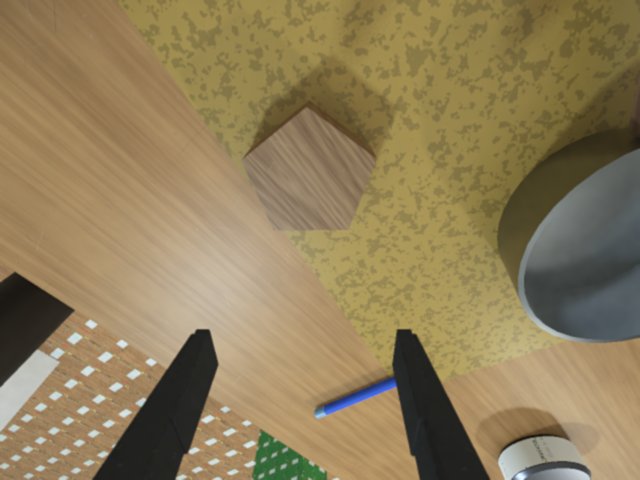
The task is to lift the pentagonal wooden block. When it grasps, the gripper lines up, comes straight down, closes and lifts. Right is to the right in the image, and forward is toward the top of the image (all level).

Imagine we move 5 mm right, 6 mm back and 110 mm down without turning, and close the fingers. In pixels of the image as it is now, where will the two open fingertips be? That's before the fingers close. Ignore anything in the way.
(269, 231) and (371, 230)

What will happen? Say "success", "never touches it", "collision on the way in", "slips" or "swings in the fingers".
slips
